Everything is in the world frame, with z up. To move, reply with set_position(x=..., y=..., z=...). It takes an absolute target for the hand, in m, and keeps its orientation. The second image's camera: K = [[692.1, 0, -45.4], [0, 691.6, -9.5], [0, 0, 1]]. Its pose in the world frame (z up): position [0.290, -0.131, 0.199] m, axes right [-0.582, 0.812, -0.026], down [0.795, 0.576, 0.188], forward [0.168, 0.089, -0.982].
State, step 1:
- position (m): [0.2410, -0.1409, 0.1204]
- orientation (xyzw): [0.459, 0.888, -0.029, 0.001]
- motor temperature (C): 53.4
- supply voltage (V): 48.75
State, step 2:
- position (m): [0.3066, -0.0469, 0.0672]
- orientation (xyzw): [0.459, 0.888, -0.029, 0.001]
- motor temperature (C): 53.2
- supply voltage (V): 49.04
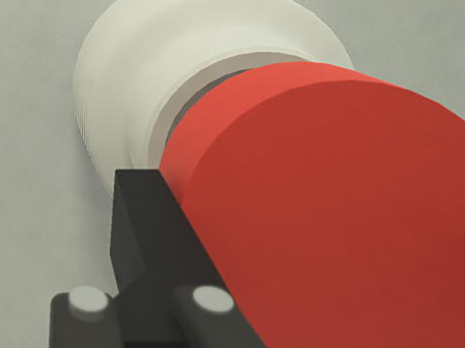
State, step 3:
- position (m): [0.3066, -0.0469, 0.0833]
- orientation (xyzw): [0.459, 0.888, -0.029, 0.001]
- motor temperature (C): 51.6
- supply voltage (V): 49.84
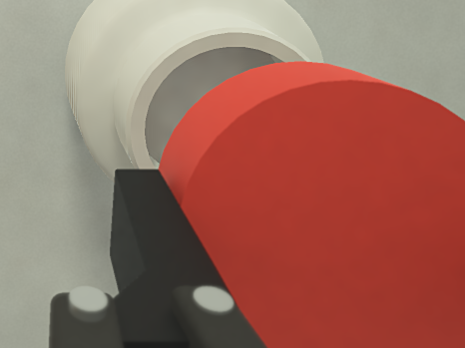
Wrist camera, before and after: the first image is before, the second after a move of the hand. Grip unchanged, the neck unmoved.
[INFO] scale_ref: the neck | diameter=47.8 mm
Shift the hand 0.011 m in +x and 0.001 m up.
set_position(x=0.3176, y=-0.0469, z=0.0843)
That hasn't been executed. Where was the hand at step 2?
[0.3066, -0.0469, 0.0672]
